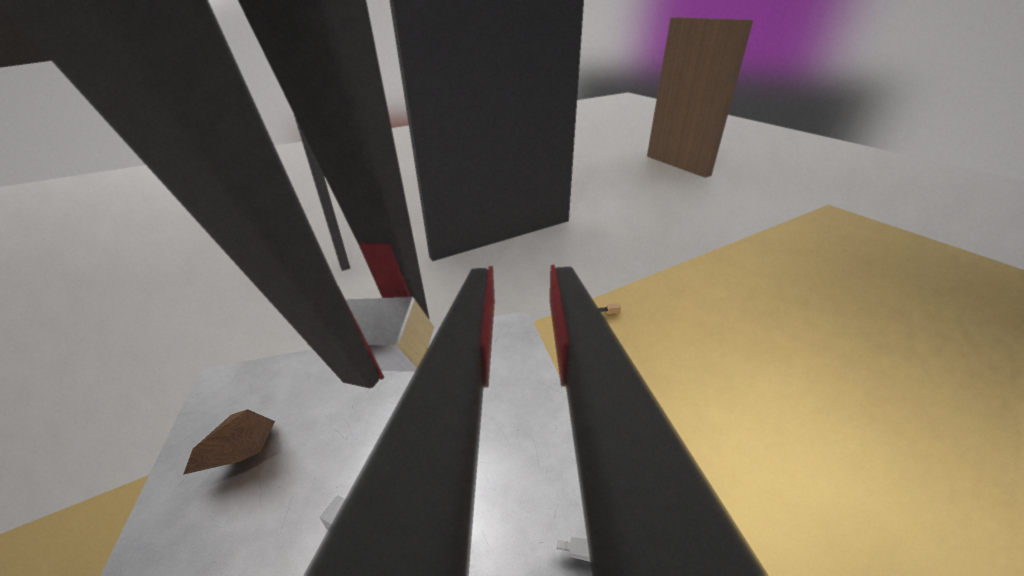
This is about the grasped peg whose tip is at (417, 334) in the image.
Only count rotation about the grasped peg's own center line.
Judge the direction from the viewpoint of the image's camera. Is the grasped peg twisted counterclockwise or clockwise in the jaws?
Counterclockwise
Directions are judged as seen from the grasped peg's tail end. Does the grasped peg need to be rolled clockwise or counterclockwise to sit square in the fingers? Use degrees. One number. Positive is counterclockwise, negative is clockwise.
18
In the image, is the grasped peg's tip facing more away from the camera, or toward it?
Toward
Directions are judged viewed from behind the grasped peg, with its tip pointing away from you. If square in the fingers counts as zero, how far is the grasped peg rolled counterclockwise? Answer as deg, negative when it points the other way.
-18
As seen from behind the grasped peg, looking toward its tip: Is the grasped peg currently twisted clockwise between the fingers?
Yes
